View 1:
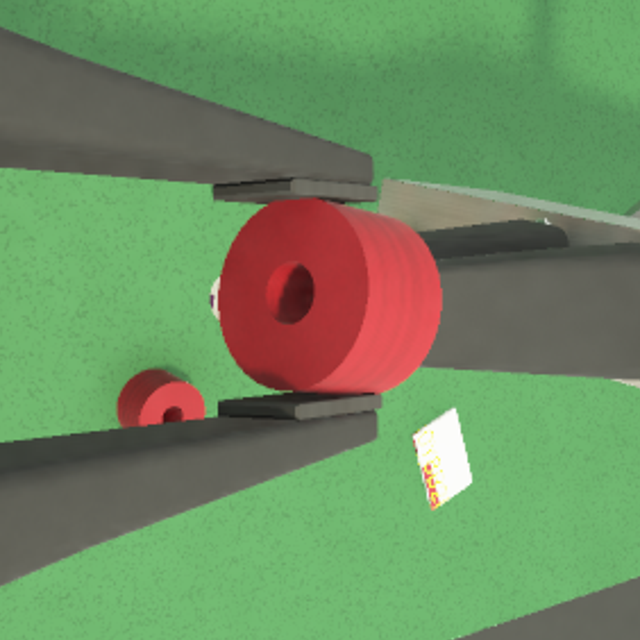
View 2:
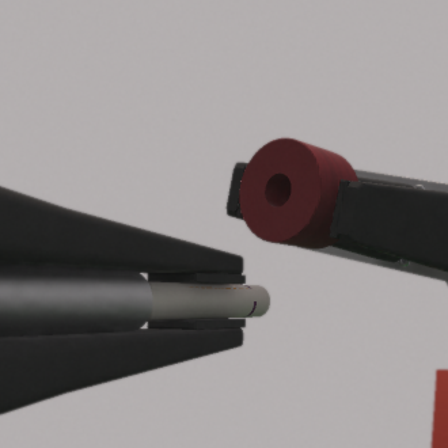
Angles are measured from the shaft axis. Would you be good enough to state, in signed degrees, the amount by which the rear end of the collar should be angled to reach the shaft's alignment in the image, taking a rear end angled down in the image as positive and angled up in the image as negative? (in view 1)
+6°
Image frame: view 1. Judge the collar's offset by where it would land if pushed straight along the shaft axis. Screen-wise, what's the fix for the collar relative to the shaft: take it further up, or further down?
Take it further up on the screen.
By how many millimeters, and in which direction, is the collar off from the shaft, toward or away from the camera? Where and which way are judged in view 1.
28.0 mm toward the camera
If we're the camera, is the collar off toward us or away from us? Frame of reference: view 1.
toward us
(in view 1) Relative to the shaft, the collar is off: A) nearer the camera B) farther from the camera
A
